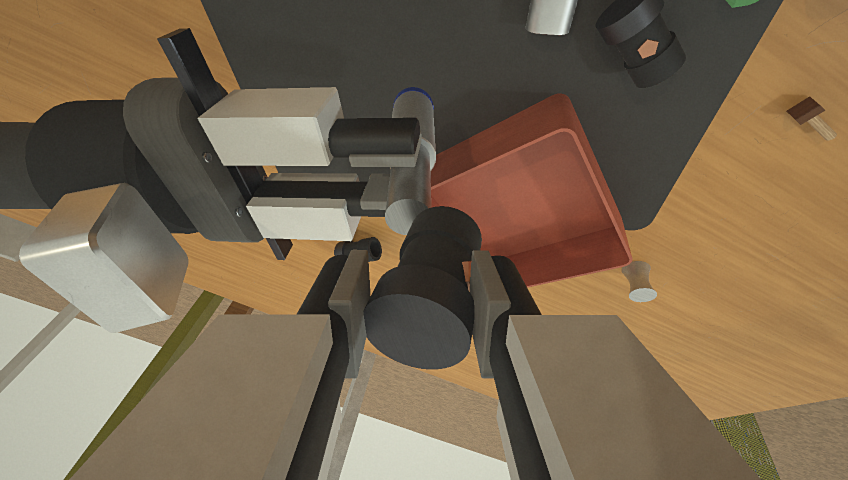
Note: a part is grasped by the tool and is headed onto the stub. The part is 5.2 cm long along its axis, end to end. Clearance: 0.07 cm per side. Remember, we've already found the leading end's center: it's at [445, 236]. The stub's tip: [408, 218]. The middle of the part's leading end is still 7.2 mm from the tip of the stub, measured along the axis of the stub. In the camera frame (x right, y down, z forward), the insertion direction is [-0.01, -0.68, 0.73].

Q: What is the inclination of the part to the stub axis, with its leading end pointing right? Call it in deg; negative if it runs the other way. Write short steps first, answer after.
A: Leading end at [445, 236]
50 mm back along its center line: [415, 330]
If it were straight, that would be at [453, 344]
The difference has a component of 38.0 px left
At about 3.23 px/mm, that's 38.0 / 3.23 = 11.8 mm
Its tail end leans asin(11.8 / 50) = 14° that way, so its leading end points right
Answer: +14
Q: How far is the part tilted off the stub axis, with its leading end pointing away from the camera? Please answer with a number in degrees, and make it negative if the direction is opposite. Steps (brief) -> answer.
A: If it were straight, the part would be seen about 43° from end-on
It's seen about 37° from end-on
Its tail end leans 43 - 37 = 6° closer to the camera, so its leading end points farther from the camera
Answer: +6
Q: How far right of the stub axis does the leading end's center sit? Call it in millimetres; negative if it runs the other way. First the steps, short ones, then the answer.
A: Leading end at [445, 236], stub at [408, 218]
Gap along the axis ≈ 7.2 mm
Pushed straight on, it lands at [444, 225]
Its miss has a component of 36.2 px right
Scale that way ≈ 2.32 px/mm
Offset = 36.2 / 2.32 = 15.6 mm
Answer: +15.6
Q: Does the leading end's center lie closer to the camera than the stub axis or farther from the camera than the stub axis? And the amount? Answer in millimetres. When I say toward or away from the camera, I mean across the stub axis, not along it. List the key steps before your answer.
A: Leading end at [445, 236], stub at [408, 218]
Gap along the axis ≈ 7.2 mm
Pushed straight on, it lands at [444, 225]
Its miss has a component of 8.4 px farther from the camera
Scale that way ≈ 1.78 px/mm
Offset = 8.4 / 1.78 = 4.7 mm
Answer: farther, 4.7 mm
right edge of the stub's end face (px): [431, 217]
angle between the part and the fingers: 19 degrees
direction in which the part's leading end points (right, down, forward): [0.23, -0.58, 0.78]
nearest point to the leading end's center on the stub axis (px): [407, 229]
